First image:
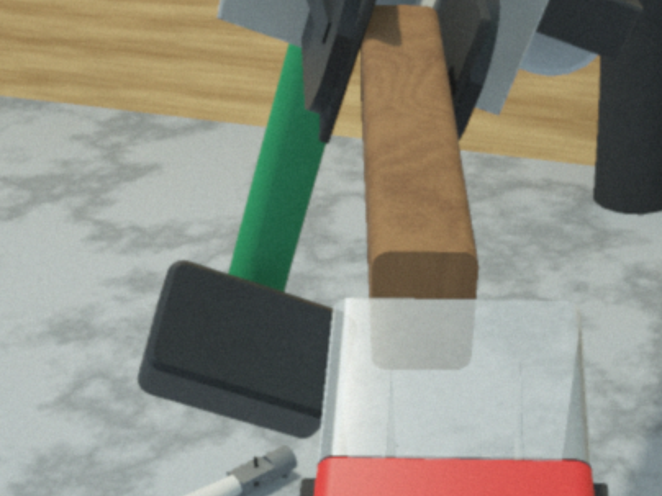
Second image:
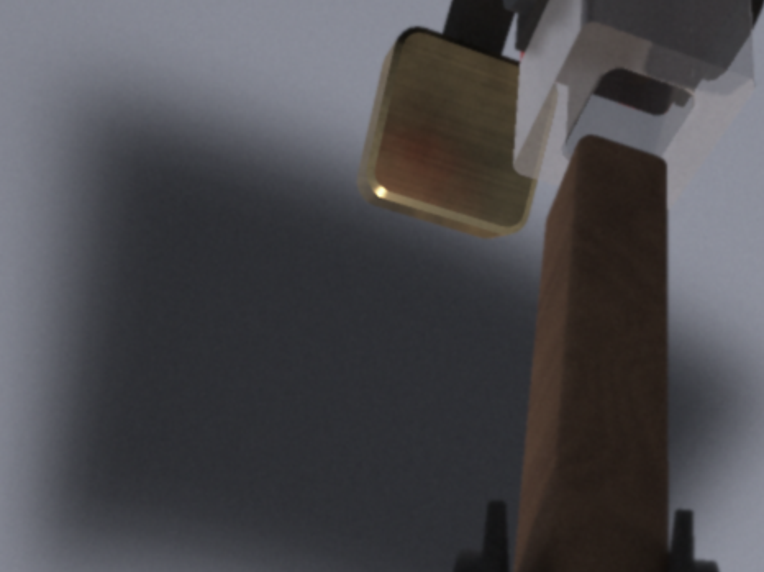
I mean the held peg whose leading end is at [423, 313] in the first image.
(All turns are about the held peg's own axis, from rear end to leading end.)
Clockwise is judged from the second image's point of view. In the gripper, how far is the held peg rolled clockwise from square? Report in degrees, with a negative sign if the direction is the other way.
18
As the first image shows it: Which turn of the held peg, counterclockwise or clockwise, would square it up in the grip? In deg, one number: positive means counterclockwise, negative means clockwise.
-18
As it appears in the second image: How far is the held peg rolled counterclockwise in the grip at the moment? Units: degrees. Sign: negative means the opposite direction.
-18
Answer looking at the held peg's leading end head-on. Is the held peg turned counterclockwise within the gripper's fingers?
yes
